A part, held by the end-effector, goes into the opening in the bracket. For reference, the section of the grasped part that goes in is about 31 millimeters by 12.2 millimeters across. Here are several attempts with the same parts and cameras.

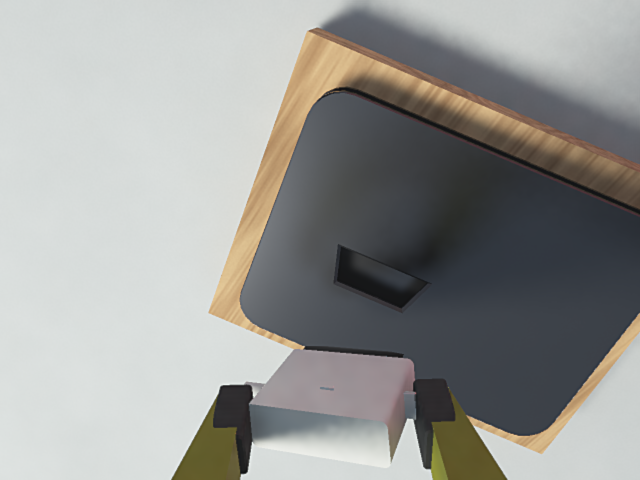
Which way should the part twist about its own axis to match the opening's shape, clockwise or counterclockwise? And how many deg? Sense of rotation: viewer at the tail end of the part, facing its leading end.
29.2° clockwise
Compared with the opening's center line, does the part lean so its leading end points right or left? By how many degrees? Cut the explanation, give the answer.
12.1° right
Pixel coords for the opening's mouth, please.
[376, 281]

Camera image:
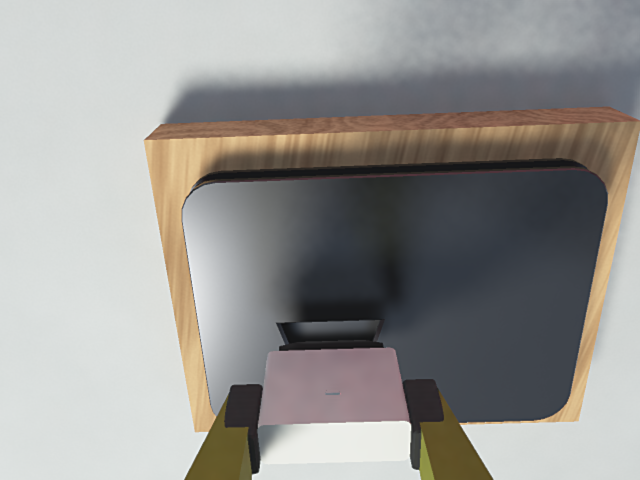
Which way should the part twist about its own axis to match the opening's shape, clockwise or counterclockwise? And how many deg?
0.0°
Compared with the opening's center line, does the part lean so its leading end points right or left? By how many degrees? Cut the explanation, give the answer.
0.0°
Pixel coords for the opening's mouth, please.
[330, 340]

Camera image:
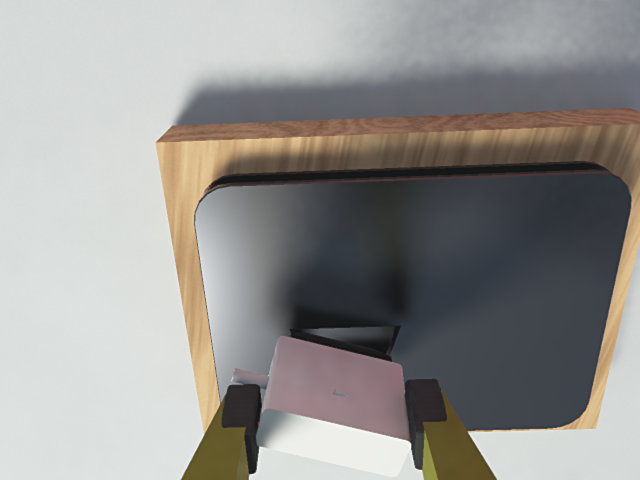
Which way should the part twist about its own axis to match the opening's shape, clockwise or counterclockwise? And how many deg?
16.3° counterclockwise
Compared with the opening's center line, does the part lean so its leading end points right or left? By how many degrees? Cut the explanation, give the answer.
3.5° right
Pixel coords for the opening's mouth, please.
[345, 346]

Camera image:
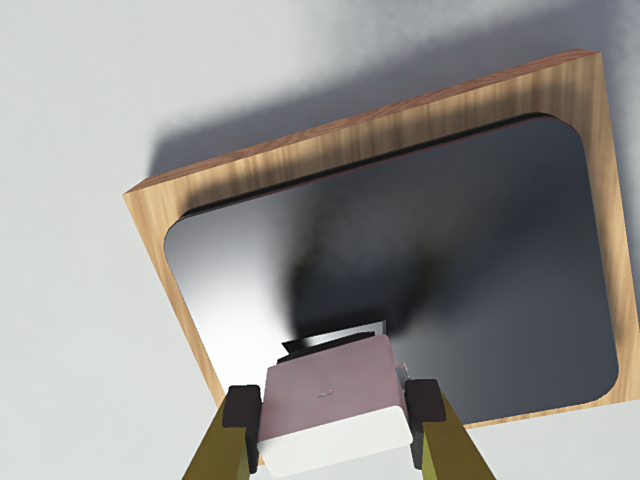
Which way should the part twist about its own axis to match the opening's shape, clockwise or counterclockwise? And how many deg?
1.6° clockwise
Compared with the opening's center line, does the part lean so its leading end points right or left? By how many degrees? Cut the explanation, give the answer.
6.2° left
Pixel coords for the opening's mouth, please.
[338, 351]

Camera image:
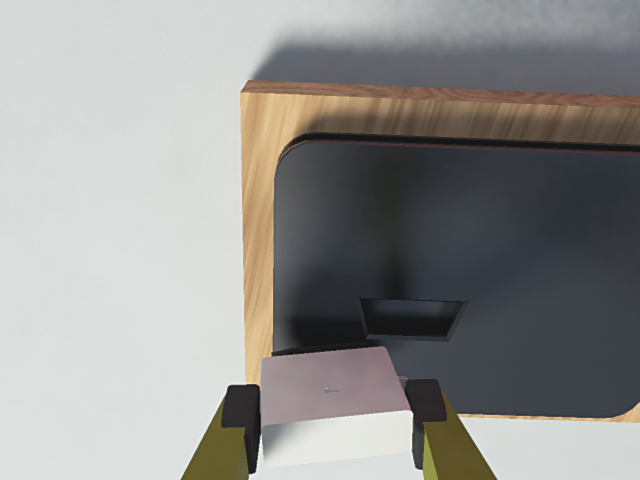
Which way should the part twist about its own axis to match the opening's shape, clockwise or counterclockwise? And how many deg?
4.5° clockwise
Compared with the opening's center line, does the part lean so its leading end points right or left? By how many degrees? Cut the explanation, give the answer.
6.6° left
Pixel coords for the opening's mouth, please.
[410, 320]

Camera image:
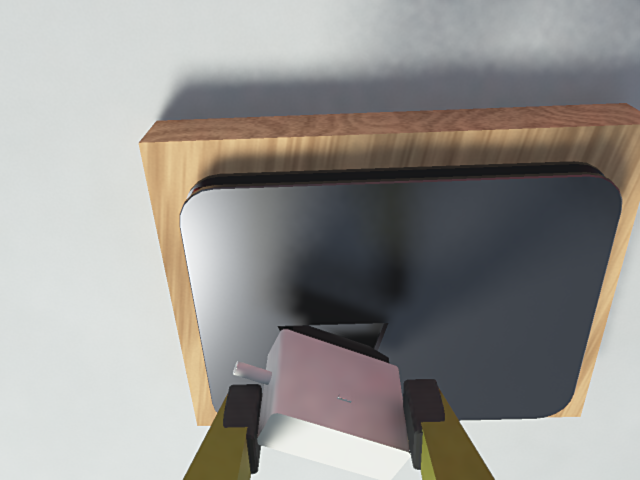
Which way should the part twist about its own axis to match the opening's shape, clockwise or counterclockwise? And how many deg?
25.6° counterclockwise
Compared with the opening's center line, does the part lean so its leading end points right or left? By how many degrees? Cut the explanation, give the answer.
1.1° right
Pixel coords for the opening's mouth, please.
[333, 343]

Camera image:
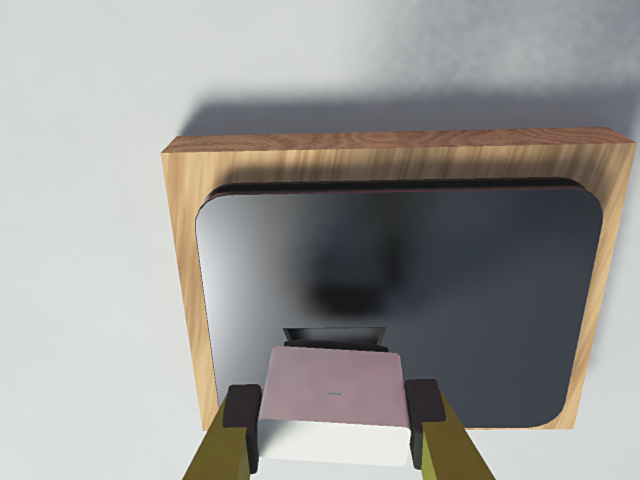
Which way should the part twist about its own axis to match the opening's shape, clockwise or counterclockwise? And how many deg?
3.6° counterclockwise
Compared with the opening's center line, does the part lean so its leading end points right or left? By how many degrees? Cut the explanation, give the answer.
1.5° right
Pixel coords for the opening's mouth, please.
[335, 346]

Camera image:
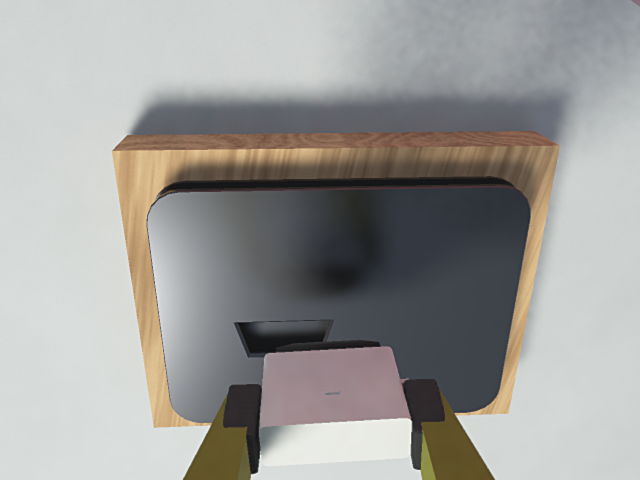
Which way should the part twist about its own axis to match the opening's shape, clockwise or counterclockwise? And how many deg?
2.6° clockwise
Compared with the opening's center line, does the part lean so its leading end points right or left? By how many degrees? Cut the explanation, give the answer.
1.2° right
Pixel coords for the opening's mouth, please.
[284, 338]
